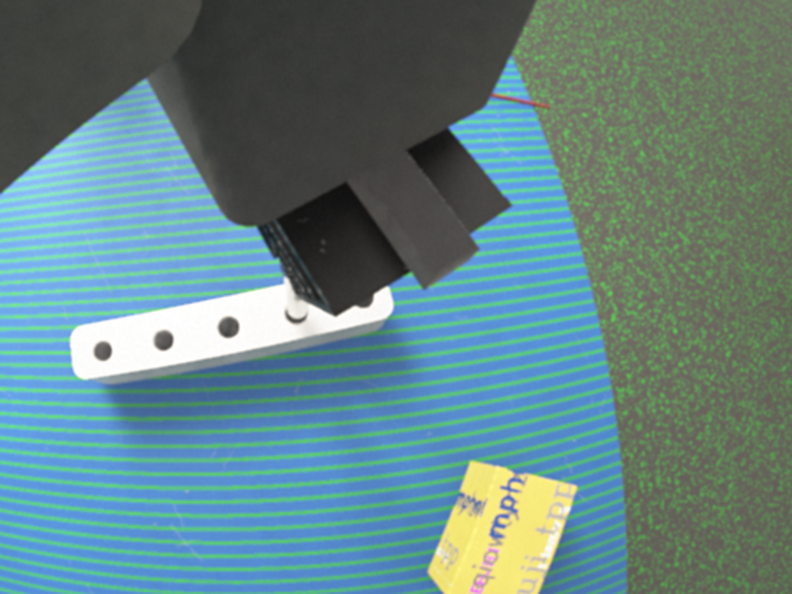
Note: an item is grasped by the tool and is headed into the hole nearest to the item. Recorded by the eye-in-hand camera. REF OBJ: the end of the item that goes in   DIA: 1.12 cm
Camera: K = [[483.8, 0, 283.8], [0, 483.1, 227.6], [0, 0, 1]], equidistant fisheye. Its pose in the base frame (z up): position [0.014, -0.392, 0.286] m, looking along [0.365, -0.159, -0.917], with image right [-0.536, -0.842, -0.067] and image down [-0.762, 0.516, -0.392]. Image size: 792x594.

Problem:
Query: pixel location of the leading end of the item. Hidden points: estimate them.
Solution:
(297, 308)
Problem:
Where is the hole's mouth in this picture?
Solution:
(296, 312)
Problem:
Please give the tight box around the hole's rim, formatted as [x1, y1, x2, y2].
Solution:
[285, 301, 307, 323]
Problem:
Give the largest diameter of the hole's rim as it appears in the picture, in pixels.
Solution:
23
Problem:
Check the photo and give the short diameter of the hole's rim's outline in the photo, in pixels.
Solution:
22
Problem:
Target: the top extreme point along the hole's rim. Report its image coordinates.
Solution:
(296, 301)
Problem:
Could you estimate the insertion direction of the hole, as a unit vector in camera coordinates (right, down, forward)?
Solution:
[0.07, 0.39, 0.92]
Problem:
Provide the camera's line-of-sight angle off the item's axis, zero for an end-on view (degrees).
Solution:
14
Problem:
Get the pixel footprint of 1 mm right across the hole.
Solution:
1.9
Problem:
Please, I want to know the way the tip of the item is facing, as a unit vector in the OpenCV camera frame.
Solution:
[0.03, 0.40, 0.92]
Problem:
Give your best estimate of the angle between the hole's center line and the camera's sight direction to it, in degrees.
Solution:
13
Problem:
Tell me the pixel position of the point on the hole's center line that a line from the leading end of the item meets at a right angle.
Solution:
(295, 309)
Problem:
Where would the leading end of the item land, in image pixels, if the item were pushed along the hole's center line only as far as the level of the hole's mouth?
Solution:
(298, 311)
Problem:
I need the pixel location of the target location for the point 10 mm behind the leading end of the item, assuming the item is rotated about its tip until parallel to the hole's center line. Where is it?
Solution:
(296, 303)
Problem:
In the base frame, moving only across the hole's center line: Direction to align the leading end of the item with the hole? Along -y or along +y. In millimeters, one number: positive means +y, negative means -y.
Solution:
+1
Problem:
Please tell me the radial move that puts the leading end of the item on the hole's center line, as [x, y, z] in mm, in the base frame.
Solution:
[0.1, 1.2, 0.0]
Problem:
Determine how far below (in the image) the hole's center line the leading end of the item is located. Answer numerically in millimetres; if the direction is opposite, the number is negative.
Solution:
-1
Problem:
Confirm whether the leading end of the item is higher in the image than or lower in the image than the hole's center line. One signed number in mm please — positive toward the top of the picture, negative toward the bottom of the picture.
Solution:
+1
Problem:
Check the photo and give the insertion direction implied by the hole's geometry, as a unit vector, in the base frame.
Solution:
[0.00, 0.00, -1.00]
